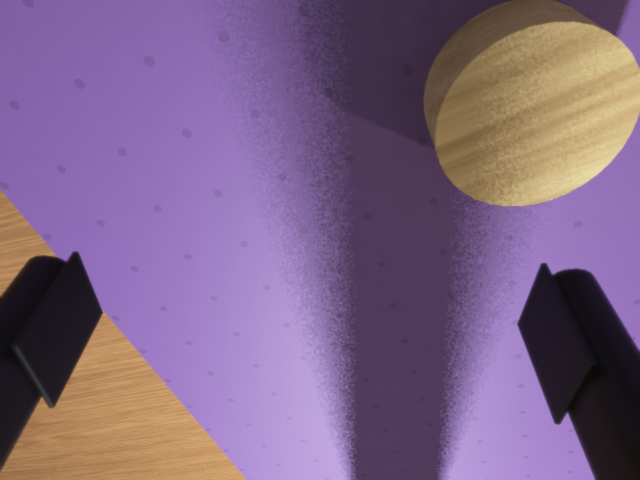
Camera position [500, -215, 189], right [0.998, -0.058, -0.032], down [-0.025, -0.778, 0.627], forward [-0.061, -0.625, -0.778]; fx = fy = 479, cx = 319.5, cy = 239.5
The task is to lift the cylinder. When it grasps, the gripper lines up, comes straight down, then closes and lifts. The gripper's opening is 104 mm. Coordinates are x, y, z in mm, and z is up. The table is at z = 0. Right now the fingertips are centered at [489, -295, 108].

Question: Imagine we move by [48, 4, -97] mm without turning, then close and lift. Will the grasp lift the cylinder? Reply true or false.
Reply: false
